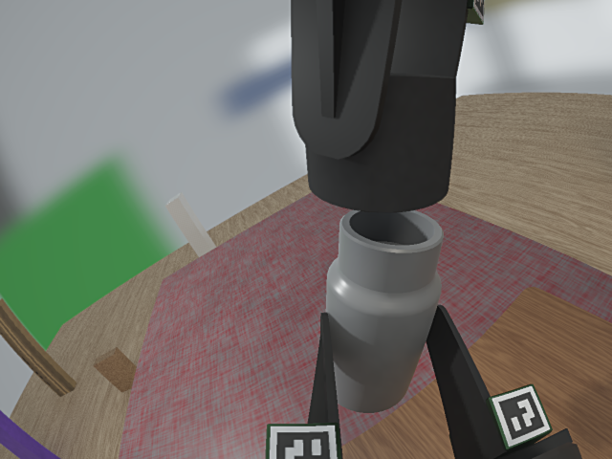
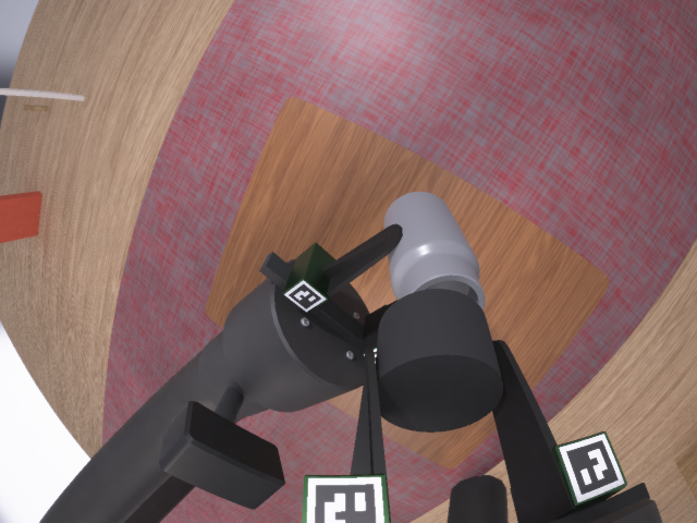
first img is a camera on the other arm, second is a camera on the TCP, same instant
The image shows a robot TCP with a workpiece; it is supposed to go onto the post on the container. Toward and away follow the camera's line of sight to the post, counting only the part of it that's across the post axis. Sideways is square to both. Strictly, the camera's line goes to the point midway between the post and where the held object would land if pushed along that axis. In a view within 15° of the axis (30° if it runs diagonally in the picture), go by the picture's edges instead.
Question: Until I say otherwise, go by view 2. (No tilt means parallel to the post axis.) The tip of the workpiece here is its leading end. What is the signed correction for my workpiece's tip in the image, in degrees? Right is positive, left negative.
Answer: -5°
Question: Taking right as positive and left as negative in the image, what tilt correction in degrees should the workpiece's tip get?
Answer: -5°
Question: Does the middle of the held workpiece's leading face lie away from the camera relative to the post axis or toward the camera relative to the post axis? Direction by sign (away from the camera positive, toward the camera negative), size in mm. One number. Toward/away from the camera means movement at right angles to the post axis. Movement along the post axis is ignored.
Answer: -4.5
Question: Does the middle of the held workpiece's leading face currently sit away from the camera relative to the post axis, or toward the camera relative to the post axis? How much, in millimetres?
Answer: toward, 4.5 mm
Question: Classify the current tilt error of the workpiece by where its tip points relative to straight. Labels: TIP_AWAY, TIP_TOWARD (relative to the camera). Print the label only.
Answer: TIP_AWAY
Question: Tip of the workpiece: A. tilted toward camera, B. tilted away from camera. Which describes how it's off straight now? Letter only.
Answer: B
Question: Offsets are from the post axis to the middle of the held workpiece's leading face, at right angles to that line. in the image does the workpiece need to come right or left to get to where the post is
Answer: right
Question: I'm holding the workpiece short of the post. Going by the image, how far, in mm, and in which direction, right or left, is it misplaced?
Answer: 6.9 mm, left
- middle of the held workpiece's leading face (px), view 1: (378, 181)
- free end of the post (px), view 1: (392, 224)
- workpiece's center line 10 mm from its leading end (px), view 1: (379, 146)
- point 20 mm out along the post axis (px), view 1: (398, 161)
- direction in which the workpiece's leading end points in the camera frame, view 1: [0.08, 0.86, 0.50]
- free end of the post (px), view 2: (445, 308)
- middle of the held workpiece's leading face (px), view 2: (433, 332)
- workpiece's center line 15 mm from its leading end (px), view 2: (435, 364)
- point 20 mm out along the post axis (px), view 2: (456, 345)
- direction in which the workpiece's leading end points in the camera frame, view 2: [0.13, -0.52, 0.85]
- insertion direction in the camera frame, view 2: [0.03, -0.52, 0.85]
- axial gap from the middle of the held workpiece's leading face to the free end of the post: 15.4 mm
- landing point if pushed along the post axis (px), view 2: (426, 305)
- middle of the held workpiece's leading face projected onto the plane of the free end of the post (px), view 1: (374, 231)
